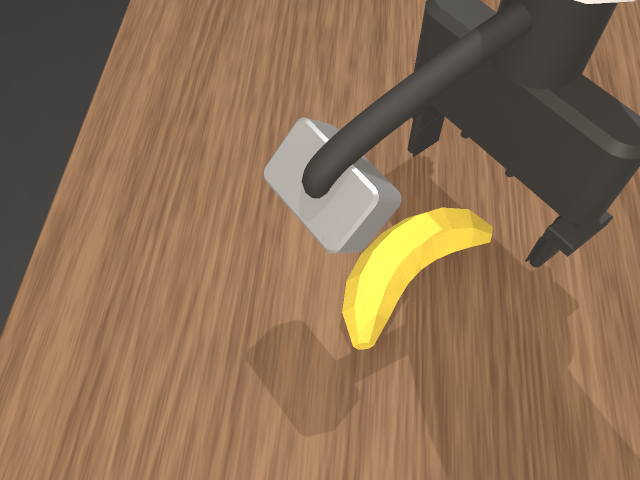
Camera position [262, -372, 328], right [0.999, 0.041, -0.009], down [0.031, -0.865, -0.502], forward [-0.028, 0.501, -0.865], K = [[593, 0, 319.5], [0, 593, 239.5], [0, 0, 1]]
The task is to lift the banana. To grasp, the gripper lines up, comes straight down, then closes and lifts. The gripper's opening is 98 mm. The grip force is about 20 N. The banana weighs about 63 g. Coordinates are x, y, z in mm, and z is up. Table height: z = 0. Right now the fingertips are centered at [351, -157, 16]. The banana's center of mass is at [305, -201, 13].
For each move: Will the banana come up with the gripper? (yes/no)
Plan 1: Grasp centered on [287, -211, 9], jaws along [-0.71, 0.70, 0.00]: yes
